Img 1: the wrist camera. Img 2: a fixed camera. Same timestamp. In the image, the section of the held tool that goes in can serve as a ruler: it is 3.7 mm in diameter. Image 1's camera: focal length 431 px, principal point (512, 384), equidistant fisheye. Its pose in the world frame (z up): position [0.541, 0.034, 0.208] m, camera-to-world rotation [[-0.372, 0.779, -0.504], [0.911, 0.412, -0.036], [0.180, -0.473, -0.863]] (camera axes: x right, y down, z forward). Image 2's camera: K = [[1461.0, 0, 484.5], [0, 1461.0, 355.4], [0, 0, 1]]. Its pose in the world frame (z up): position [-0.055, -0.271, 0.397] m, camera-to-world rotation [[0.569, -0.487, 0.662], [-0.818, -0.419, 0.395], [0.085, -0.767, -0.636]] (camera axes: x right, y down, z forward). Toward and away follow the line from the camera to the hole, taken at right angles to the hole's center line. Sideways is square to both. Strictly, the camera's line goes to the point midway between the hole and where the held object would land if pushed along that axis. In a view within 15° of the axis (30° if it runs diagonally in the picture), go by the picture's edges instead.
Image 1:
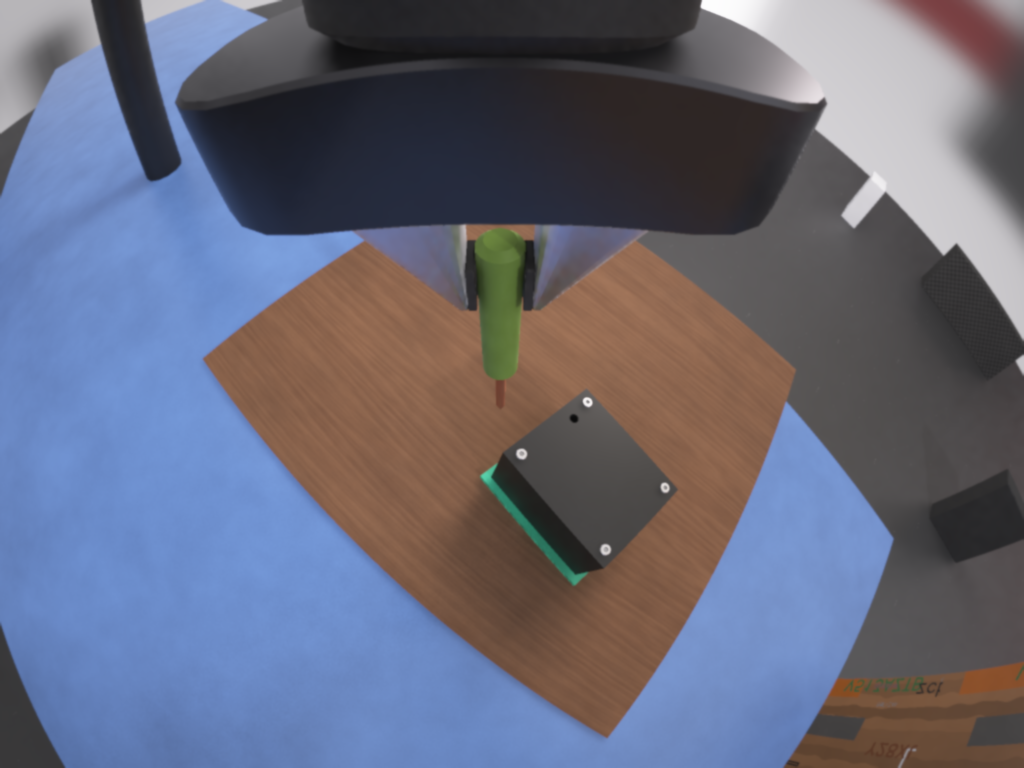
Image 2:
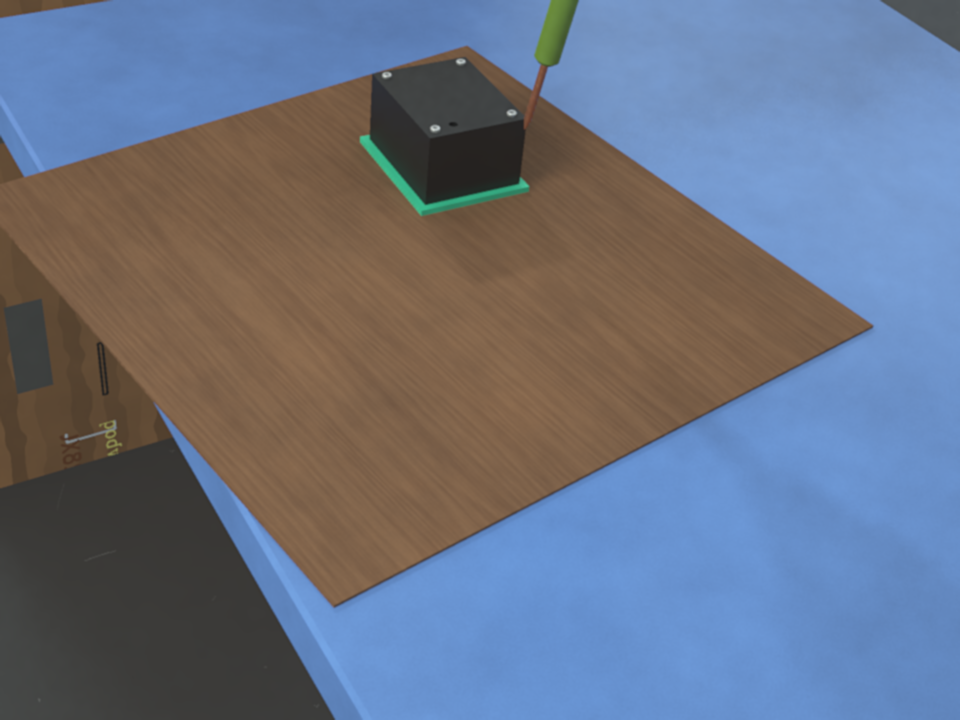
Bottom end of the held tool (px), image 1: (500, 409)
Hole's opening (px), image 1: (574, 418)
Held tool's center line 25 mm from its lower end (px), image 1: (500, 382)
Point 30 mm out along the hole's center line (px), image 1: (597, 387)
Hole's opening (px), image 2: (453, 124)
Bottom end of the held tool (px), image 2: (524, 129)
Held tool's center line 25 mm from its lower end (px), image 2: (539, 83)
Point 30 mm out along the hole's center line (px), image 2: (457, 67)
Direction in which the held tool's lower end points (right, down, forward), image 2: [-0.24, 0.74, 0.62]
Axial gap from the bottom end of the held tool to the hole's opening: 4 mm
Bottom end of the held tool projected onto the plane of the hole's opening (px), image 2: (523, 137)
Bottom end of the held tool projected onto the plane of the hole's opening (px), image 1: (498, 413)

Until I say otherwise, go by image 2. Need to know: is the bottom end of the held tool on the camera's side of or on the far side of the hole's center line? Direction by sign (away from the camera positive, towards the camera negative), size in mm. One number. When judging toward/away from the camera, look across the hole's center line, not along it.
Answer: -5

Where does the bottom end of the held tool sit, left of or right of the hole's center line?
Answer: Right

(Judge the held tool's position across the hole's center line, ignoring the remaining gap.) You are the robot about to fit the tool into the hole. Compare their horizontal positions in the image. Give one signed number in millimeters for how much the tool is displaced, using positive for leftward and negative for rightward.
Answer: -34 mm

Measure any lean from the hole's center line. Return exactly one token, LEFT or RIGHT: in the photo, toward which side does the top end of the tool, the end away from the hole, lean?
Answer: RIGHT

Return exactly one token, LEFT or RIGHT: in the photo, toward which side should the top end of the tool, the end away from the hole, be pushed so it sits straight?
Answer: LEFT
